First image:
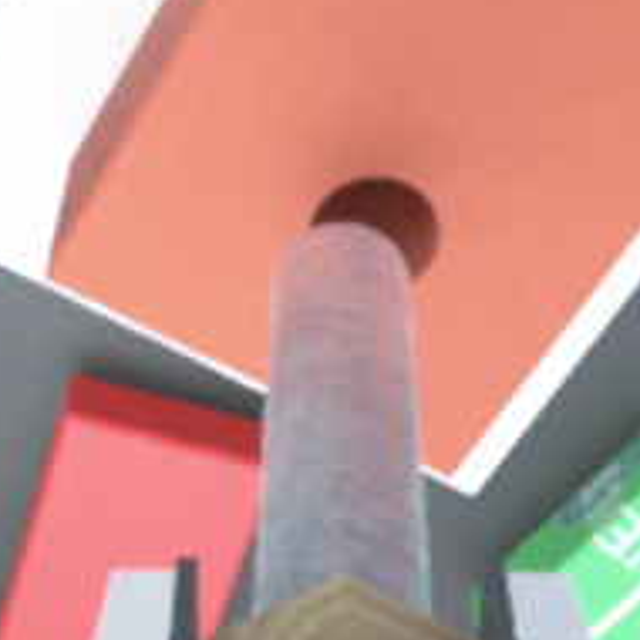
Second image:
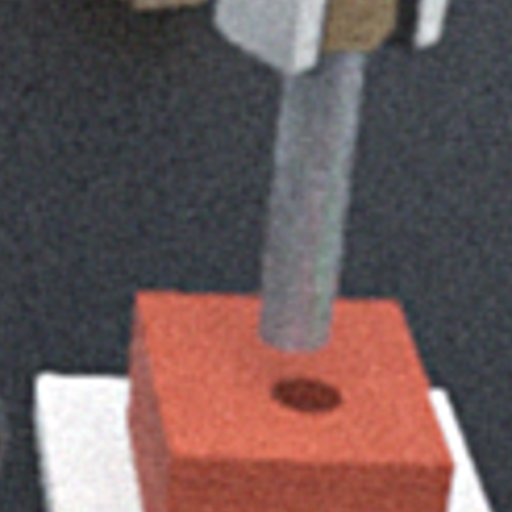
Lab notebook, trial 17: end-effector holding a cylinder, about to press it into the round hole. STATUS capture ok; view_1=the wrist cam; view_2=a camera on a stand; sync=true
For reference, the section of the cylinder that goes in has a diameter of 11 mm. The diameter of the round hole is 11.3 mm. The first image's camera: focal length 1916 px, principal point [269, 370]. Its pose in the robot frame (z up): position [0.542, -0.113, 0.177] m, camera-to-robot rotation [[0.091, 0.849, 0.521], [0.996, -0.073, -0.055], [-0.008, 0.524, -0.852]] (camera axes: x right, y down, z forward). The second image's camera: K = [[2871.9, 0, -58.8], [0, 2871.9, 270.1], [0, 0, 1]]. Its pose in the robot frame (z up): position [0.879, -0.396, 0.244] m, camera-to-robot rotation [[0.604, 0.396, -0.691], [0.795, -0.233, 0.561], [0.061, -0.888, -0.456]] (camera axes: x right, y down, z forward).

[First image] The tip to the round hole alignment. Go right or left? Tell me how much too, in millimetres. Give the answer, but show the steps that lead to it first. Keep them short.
Tip at [340, 284], round hole at [374, 236]
Gap along the axis ≈ 10.7 mm
Pushed straight in, it lands at [337, 223]
Its miss has a component of 35.7 px left
Scale that way ≈ 11.74 px/mm
Offset = 35.7 / 11.74 = 3.0 mm
=> right, 3.0 mm
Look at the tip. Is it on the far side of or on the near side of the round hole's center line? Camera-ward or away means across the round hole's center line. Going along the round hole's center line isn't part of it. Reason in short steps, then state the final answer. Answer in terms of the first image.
The first image: tip at [340, 284], round hole at [374, 236]
The second image: tip at [293, 334], round hole at [306, 395]
Let g be the gap along the axis, d the offset away from the first image's camera, and s the offset to the right in the first image
s ≈ -3.0 mm
In the first image it looks 3.6 mm out along the axis: 0.46 g + 0.89 d + 0.02 s = 3.6
In the second image it looks 8.7 mm out along the axis: 0.88 g - 0.33 d + 0.35 s = 8.7
Solving: g = 10.6 mm, d = -1.4 mm
=> near side
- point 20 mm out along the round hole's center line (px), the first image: [384, 357]
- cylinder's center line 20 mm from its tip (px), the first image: [341, 419]
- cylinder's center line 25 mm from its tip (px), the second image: [310, 185]
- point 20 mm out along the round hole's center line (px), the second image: [322, 278]
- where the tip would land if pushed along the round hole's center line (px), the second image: [285, 396]
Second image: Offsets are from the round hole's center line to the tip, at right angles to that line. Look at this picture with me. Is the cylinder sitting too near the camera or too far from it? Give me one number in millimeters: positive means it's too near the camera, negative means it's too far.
+1.2 mm
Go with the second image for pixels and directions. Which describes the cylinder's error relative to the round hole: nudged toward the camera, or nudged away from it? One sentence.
It's nudged toward the camera.
